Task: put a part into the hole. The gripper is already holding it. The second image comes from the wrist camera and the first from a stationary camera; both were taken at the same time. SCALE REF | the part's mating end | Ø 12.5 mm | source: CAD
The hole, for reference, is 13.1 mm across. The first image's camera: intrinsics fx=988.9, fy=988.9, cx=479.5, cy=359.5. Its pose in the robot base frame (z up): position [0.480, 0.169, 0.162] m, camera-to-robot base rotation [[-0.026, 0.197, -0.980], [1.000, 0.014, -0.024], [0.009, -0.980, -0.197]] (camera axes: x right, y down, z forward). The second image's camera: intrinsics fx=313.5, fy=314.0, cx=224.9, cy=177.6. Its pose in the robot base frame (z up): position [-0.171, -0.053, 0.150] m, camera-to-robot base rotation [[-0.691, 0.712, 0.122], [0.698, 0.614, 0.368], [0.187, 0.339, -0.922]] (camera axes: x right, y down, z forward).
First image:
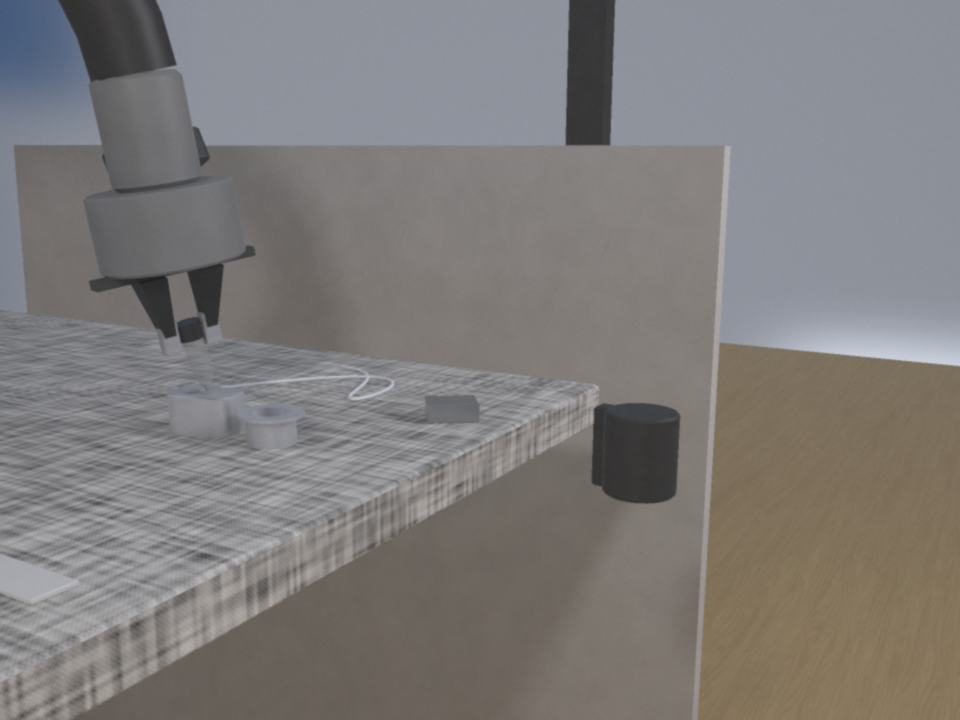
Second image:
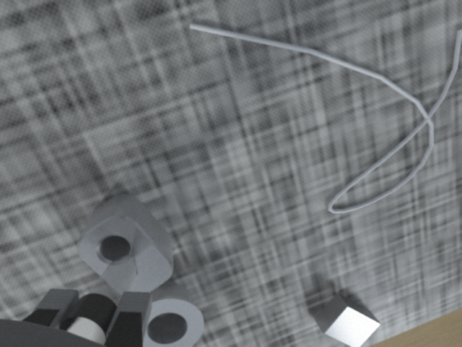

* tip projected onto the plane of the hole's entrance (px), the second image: (132, 255)
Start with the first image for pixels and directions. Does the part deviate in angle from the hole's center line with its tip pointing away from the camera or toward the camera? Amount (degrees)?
away, 6°
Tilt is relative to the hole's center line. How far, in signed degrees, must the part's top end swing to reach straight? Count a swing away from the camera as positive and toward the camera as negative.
+6°
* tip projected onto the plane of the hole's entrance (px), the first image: (208, 390)
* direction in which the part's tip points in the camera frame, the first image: [0.20, 0.92, 0.35]
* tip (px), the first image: (208, 389)
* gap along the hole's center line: 0.6 mm
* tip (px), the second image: (132, 256)
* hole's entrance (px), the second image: (114, 250)
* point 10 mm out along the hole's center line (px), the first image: (194, 375)
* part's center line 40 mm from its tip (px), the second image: (89, 325)
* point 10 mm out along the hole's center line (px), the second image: (111, 263)
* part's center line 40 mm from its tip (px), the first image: (189, 328)
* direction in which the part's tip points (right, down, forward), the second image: [0.08, -0.33, 0.94]
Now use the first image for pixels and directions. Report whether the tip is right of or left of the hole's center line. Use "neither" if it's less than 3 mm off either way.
right
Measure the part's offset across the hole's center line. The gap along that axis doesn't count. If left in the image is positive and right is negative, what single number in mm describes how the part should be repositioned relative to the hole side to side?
+8.2 mm
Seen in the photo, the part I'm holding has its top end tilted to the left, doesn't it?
Yes
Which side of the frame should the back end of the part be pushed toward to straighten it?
Right
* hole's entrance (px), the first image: (194, 391)
